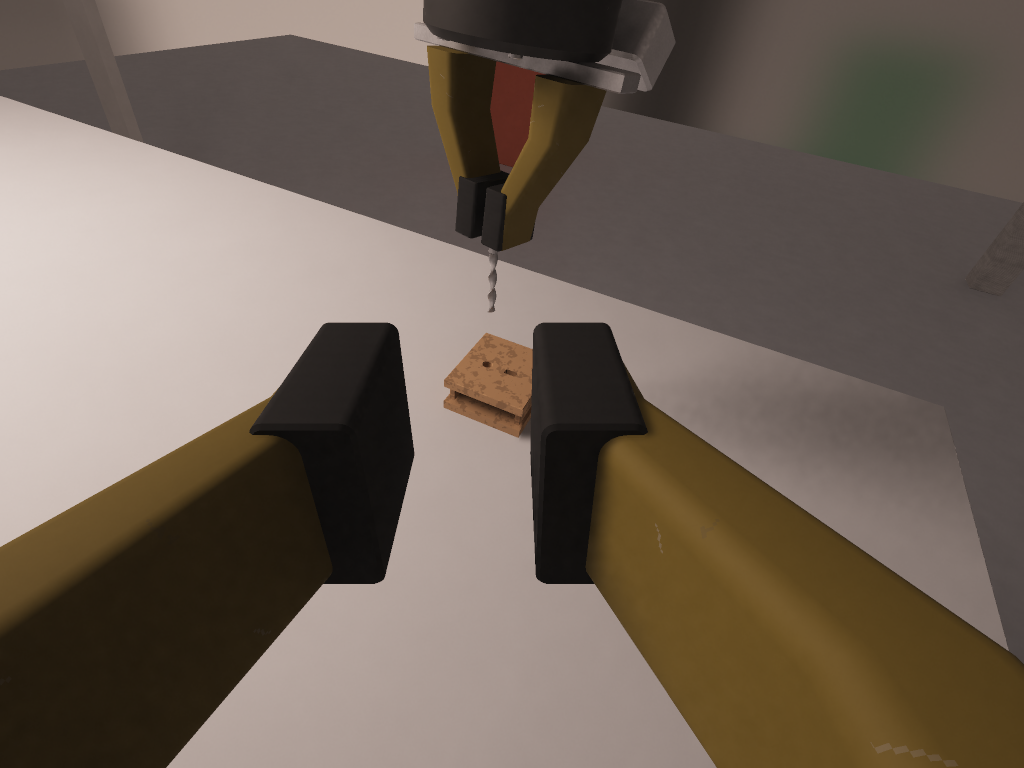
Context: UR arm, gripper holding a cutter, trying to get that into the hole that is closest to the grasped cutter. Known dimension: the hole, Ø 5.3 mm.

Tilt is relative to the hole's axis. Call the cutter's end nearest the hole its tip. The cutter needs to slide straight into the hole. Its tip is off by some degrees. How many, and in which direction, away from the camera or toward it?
5 degrees, away from the camera.
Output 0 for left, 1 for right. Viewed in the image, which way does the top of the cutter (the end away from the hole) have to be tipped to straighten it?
1
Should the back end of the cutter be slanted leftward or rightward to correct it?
It should be slanted rightward.
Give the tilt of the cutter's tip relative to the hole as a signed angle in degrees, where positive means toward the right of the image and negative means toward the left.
+3°
